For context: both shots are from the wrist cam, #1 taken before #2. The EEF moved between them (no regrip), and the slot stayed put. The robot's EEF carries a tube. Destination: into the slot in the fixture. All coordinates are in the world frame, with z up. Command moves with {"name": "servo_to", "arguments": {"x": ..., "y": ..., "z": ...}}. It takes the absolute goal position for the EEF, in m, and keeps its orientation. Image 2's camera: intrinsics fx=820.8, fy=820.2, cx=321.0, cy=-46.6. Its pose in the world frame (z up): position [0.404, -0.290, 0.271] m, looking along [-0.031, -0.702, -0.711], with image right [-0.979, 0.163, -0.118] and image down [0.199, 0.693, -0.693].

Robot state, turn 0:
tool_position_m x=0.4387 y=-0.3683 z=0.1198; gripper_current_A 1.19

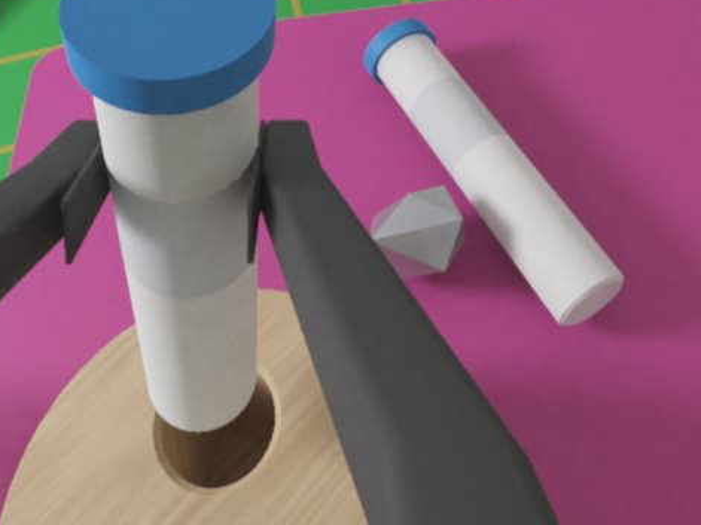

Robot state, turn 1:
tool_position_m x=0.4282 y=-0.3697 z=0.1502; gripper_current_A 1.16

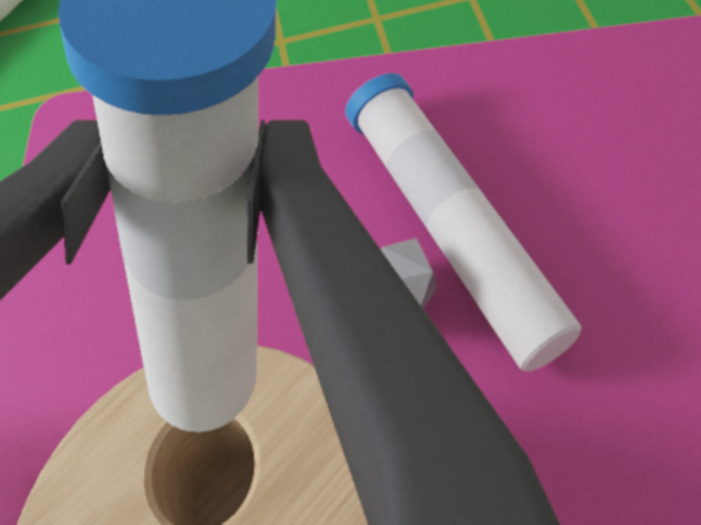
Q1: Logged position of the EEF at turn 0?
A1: x=0.4387 y=-0.3683 z=0.1198
